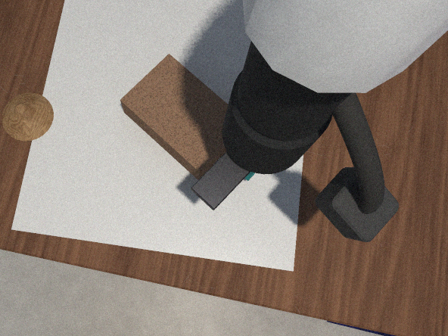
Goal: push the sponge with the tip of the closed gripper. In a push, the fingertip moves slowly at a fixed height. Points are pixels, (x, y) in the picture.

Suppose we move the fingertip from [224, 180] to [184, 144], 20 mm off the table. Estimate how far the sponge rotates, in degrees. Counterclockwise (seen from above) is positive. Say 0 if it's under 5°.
-13
